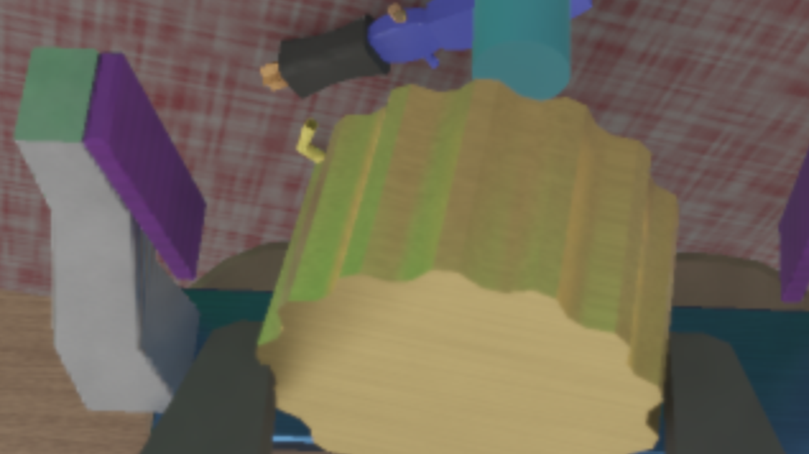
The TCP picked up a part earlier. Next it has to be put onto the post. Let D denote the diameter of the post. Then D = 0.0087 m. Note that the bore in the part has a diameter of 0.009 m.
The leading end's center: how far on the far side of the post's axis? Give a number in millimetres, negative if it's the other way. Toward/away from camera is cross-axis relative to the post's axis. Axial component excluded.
1.3
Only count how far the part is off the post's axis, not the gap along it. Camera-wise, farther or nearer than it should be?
Farther
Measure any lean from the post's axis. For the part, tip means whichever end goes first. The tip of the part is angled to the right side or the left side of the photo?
It is angled to the right side.
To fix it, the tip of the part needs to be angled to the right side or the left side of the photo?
It needs to be angled to the left side.
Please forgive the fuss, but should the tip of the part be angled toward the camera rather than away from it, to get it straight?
Yes
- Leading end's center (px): [495, 213]
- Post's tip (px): [521, 73]
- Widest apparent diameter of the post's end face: 99 px
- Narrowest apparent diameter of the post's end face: 64 px
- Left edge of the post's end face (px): [471, 72]
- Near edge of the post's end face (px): [522, 40]
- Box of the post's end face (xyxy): [471, 40, 570, 104]
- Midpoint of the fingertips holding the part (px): [473, 336]
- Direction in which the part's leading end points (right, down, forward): [0.13, -0.78, 0.61]
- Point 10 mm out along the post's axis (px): [519, 166]
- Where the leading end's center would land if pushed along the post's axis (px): [498, 82]
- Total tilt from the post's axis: 10 degrees
